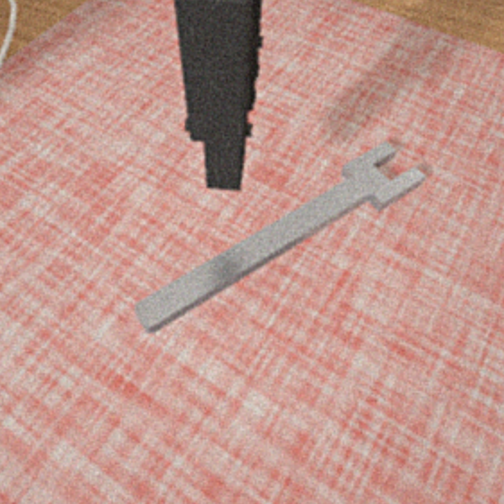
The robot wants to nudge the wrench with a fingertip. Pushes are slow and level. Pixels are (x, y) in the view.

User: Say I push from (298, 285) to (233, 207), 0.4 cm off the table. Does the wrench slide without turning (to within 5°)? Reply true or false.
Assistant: false
